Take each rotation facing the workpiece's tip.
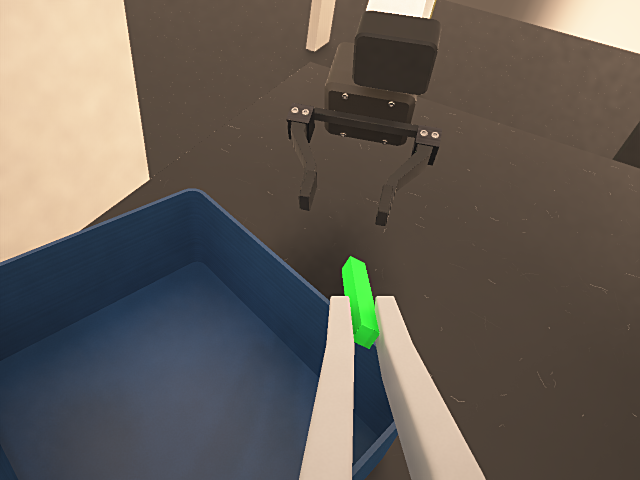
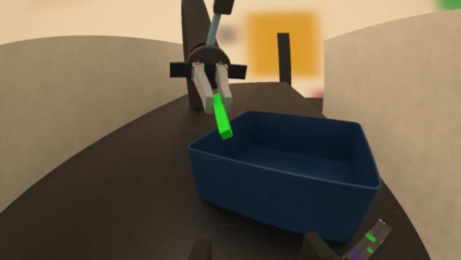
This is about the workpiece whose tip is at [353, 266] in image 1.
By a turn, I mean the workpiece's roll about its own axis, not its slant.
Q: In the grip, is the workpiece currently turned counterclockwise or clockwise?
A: counterclockwise

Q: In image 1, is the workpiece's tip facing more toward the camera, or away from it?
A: away
